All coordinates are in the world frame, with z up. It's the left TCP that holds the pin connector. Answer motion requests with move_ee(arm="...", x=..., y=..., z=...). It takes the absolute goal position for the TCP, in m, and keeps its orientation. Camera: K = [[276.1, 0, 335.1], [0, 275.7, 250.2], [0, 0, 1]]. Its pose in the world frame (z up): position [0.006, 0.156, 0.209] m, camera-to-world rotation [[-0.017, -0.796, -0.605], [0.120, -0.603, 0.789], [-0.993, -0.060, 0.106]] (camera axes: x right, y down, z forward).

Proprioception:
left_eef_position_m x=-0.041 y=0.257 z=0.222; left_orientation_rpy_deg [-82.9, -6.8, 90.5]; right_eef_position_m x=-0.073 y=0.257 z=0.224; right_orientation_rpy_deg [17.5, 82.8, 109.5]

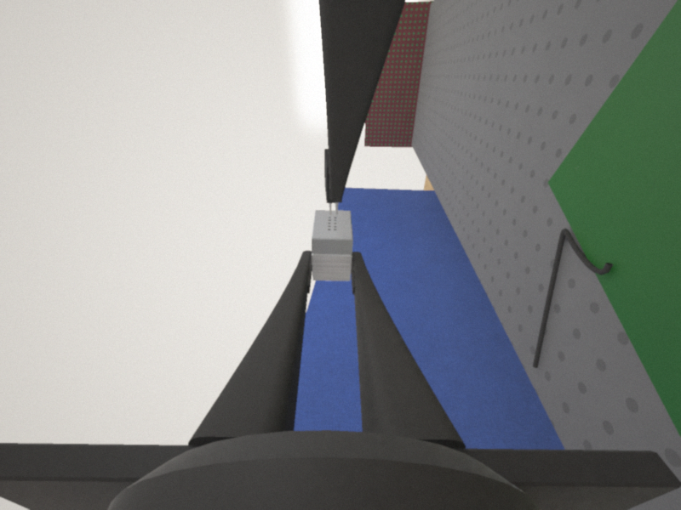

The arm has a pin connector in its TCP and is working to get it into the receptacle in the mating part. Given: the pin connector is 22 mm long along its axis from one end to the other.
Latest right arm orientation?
[17.5, 82.8, 109.5]
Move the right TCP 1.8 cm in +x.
move_ee(arm="right", x=-0.055, y=0.257, z=0.224)
